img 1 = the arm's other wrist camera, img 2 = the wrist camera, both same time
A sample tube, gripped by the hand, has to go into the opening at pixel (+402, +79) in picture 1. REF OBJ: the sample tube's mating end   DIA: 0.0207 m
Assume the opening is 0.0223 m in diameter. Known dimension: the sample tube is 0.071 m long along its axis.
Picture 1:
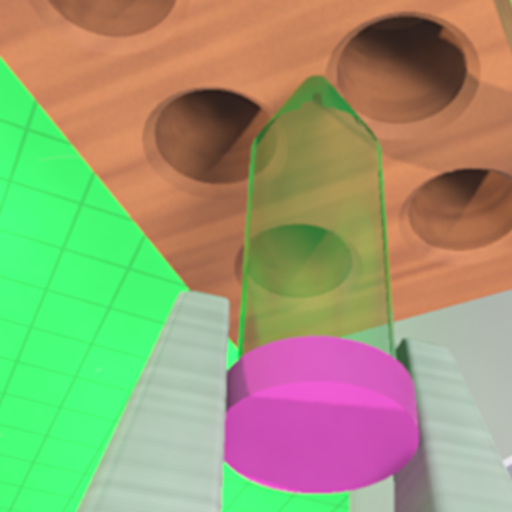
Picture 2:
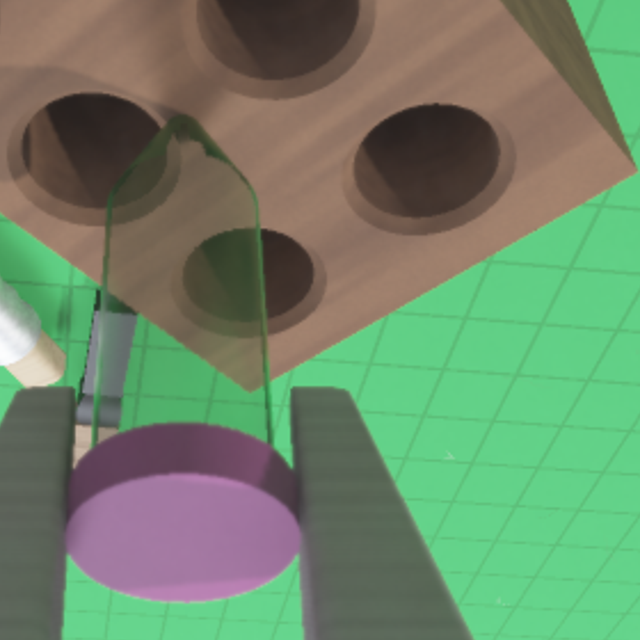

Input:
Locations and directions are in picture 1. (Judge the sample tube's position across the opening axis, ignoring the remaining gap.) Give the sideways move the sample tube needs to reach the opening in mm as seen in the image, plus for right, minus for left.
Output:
+14.7 mm
